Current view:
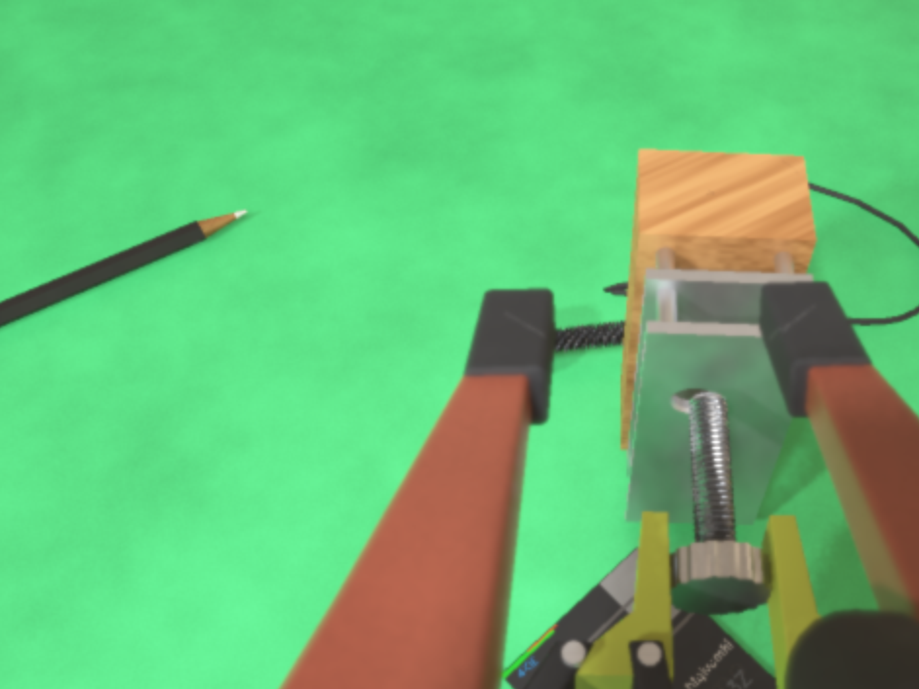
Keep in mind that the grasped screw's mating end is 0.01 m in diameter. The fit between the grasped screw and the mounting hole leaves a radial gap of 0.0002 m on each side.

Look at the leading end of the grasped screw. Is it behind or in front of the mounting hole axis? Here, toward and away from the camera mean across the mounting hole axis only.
in front
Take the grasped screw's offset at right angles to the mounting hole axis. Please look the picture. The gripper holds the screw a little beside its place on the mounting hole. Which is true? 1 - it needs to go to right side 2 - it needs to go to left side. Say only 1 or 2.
2
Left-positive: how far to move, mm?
3.9 mm
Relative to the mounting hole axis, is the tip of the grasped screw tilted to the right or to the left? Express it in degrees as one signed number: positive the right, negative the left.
0
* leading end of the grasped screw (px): (707, 402)
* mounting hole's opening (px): (693, 400)
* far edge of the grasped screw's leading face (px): (708, 412)
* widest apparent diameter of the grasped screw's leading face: 38 px
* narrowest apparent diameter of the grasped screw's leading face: 20 px
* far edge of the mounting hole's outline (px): (693, 411)
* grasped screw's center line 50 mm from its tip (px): (718, 592)
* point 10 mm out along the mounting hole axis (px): (694, 433)
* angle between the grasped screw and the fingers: 6°
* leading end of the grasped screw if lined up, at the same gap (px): (693, 417)
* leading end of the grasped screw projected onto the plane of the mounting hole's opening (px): (707, 385)
